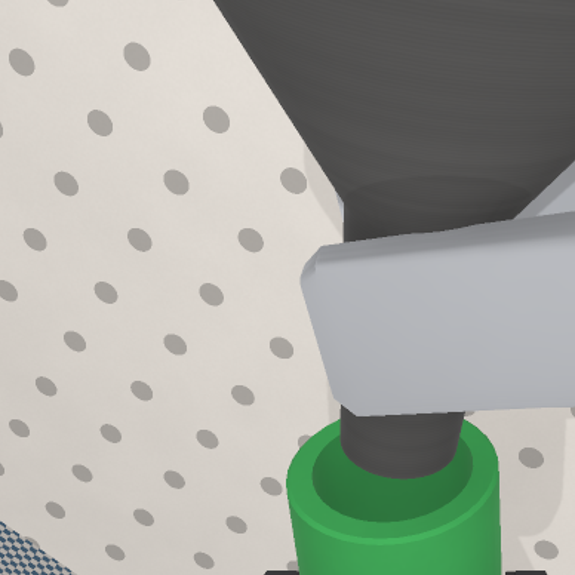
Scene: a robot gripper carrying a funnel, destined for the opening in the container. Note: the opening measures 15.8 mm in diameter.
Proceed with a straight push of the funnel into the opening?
Not yet. Tilt the funnel's tail end 9° left, pivoting on its tip. Move the funnel 1 mm left and 2 mm away from the camera. Then push it straight in.

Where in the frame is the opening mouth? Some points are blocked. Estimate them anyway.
x=393, y=466

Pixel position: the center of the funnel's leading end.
x=399, y=440

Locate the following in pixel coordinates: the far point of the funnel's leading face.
x=396, y=404

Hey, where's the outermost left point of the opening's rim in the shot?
x=312, y=475

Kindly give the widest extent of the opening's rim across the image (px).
161 px

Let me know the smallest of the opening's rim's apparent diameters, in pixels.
103 px

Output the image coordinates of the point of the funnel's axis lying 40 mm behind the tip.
x=447, y=36

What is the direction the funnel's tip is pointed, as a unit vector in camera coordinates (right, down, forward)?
[-0.16, 0.85, 0.50]

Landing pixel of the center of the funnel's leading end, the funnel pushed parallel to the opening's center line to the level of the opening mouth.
x=402, y=476
